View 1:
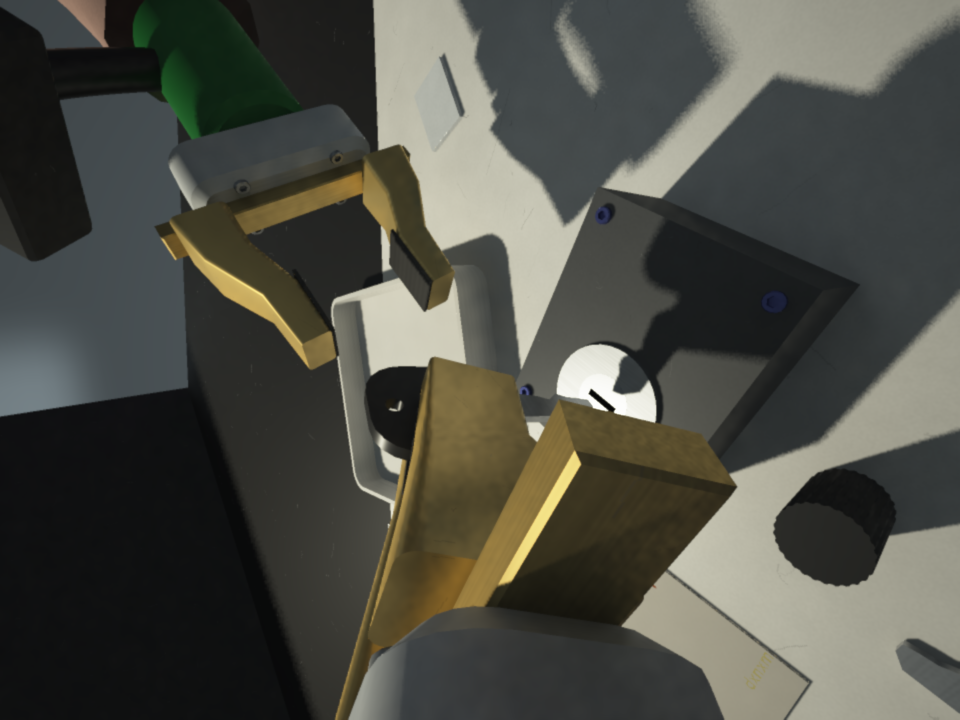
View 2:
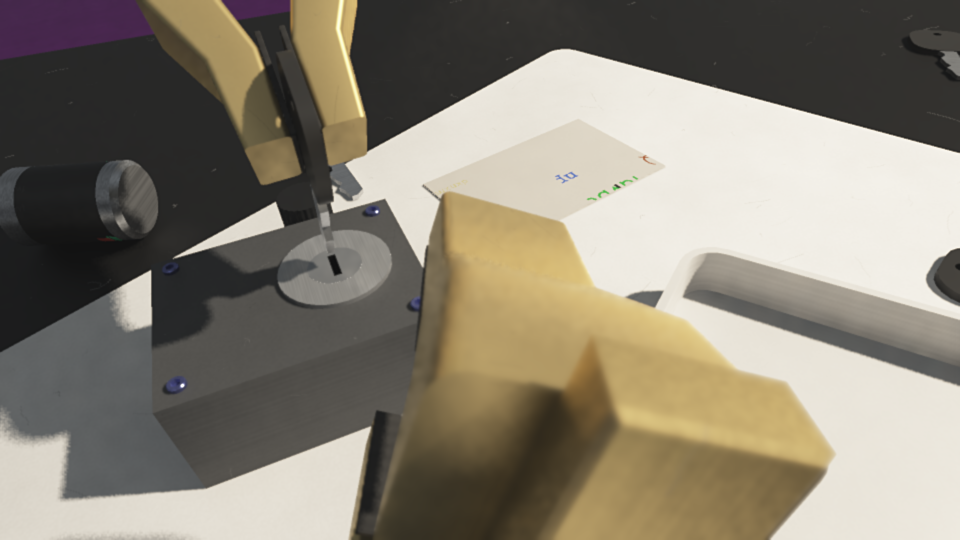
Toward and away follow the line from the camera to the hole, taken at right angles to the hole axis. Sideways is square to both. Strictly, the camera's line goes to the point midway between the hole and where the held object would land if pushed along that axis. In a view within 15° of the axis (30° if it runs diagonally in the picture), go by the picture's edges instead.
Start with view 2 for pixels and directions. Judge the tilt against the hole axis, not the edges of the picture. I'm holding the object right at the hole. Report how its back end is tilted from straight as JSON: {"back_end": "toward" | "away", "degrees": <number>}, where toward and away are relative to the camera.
{"back_end": "toward", "degrees": 18}
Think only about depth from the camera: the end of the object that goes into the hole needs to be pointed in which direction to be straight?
Toward the camera
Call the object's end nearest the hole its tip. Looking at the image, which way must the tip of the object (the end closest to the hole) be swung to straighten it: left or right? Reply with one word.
right
